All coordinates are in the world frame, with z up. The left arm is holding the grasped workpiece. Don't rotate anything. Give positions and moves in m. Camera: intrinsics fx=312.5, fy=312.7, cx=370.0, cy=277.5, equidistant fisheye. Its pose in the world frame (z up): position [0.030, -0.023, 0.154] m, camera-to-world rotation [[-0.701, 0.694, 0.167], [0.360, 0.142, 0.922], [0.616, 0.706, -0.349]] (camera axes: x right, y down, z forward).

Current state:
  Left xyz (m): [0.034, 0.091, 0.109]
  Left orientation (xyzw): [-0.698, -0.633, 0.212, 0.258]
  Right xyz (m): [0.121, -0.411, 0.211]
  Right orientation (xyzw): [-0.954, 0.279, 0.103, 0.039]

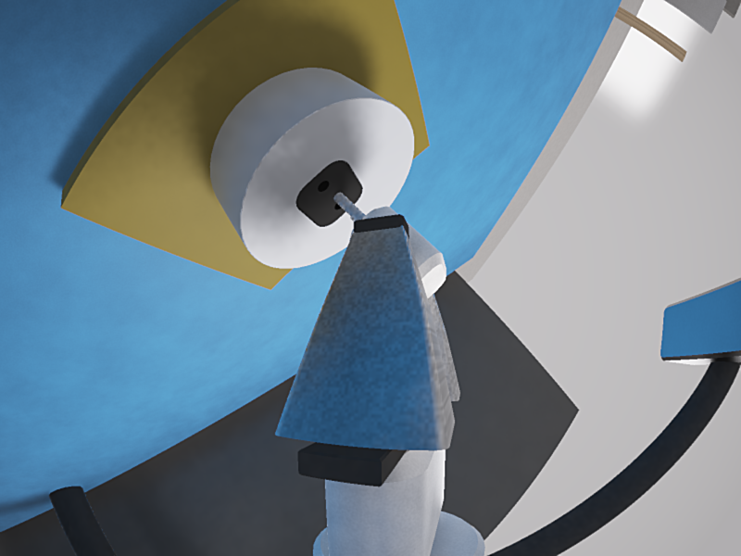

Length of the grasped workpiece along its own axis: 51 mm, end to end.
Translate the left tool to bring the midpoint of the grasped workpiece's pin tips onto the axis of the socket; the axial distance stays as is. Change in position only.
[0.001, 0.000, 0.000]

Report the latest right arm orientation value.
[-0.954, 0.279, 0.103, 0.039]
